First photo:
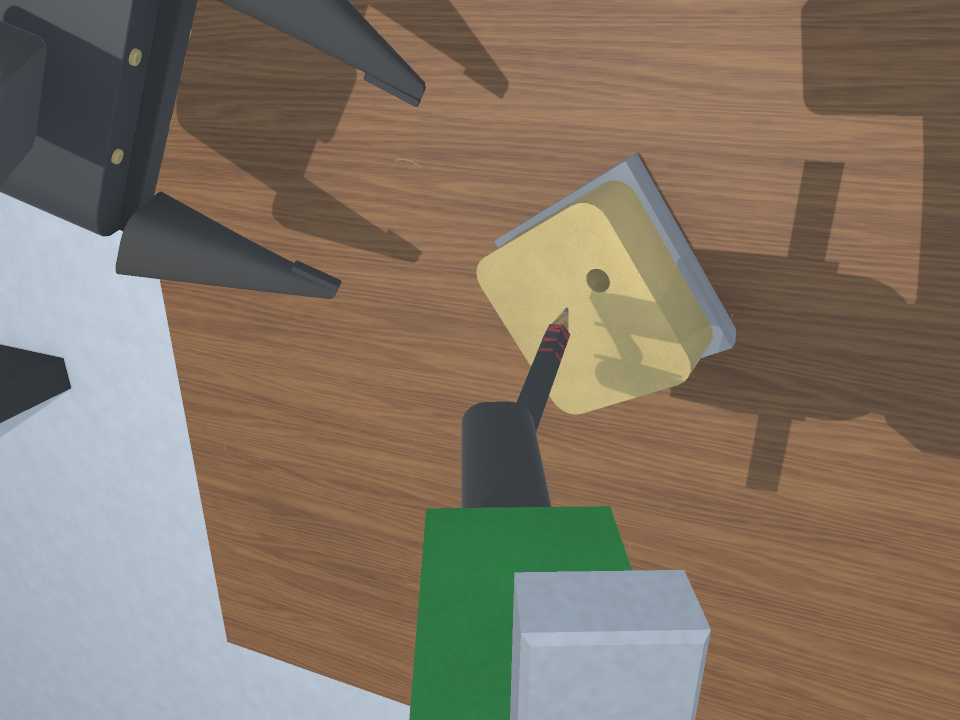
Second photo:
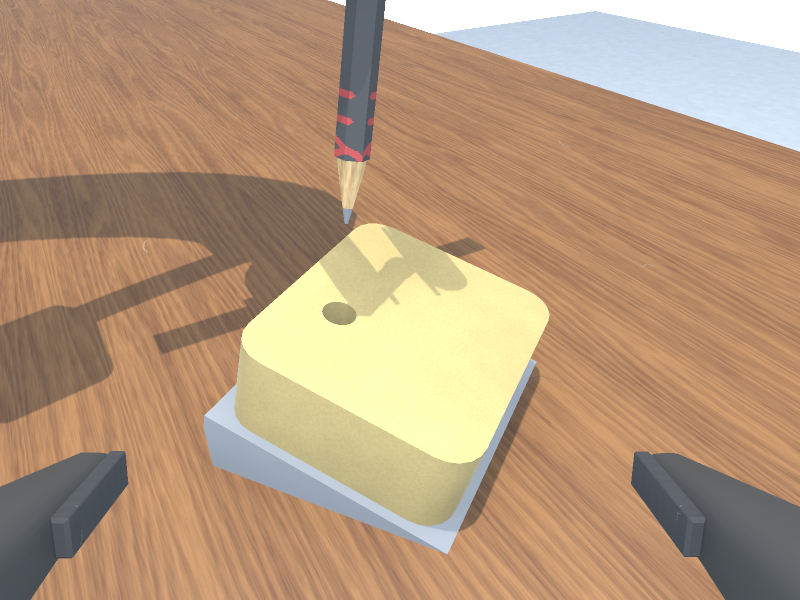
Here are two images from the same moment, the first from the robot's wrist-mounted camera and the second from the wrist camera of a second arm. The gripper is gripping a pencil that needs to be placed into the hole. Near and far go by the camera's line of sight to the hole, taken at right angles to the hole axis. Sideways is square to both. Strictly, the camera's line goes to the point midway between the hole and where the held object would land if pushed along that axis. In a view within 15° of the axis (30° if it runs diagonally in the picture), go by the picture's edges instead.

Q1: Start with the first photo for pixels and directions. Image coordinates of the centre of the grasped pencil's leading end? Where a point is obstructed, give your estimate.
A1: (566, 308)

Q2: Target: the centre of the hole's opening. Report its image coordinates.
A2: (597, 280)

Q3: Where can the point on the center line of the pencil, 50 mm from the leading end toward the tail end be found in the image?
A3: (533, 396)

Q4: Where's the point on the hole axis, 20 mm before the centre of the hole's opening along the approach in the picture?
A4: (574, 303)

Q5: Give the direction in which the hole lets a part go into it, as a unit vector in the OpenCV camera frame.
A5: [0.54, -0.48, 0.69]

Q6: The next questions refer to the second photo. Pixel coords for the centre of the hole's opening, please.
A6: (339, 313)

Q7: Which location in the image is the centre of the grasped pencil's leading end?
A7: (346, 223)

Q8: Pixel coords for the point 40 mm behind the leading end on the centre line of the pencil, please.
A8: (361, 52)

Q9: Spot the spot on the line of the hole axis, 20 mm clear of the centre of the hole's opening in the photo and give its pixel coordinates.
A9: (352, 255)

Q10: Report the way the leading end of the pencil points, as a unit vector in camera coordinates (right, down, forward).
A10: [-0.12, 0.90, 0.42]

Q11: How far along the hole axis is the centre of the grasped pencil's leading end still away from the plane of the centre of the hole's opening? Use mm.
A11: 29 mm

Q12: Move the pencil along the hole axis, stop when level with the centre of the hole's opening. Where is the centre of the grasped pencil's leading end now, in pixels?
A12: (327, 310)

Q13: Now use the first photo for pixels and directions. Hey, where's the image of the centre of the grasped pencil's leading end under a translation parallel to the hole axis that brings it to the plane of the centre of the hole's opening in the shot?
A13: (602, 274)

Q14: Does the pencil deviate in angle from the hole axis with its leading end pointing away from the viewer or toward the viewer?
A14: away

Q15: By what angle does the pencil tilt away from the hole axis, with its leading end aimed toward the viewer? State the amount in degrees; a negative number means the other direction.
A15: -9

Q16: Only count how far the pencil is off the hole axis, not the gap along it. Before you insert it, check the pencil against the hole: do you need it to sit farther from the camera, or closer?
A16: Farther

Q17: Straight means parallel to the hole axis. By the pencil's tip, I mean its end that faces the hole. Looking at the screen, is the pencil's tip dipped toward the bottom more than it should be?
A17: No

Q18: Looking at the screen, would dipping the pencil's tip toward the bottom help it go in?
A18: Yes

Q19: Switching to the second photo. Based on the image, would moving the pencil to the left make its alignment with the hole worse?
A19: Yes

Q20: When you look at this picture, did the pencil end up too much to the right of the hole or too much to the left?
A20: left
